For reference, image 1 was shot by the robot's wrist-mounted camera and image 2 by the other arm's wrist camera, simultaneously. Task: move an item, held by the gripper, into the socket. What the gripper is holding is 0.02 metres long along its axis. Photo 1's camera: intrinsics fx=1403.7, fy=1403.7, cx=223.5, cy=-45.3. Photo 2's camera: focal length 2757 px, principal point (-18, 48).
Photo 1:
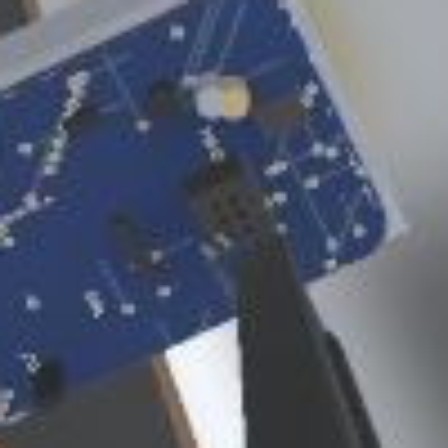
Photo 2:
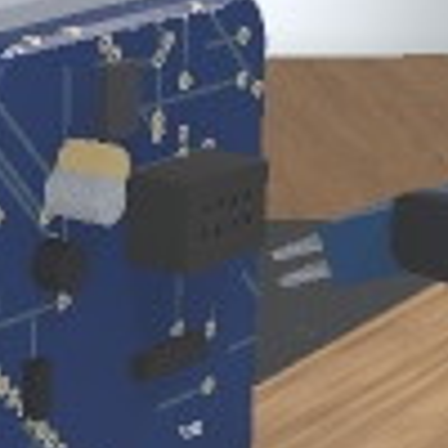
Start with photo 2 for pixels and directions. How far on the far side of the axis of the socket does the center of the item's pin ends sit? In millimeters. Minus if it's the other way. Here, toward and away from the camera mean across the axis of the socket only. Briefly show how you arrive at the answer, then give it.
Photo 2: tip at (298, 260), socket at (227, 217)
Photo 1: tip at (222, 263), socket at (235, 226)
Let g be the gap along the axis, d the offset away from photo 2's camera, and s the offset downward in photo 2
s ≈ 2.7 mm
In photo 2 it looks 7.5 mm out along the axis: 0.85 g + 0.52 d = 7.5
In photo 1 it looks 4.6 mm out along the axis: 0.47 g + 0.88 d - 0.05 s = 4.6
Solving: g = 8.2 mm, d = 1.0 mm
So: +1.0

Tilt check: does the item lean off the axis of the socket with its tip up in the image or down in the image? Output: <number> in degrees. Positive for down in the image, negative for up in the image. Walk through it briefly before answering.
Tip at (298, 260)
10 mm back along its center line: (386, 237)
If it were straight, that would be at (388, 279)
The difference has a component of 40.7 px up in the image
At about 10.63 px/mm, that's 40.7 / 10.63 = 3.8 mm
Its tail end leans asin(3.8 / 10) = 22° that way, so its tip points down in the image
So: +22

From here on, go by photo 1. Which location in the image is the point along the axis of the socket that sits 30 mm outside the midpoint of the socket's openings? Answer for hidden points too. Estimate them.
(258, 341)

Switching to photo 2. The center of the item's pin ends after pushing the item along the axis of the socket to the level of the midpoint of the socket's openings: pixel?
(227, 244)

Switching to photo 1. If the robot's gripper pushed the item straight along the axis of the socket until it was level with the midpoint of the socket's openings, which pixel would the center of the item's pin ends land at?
(218, 235)
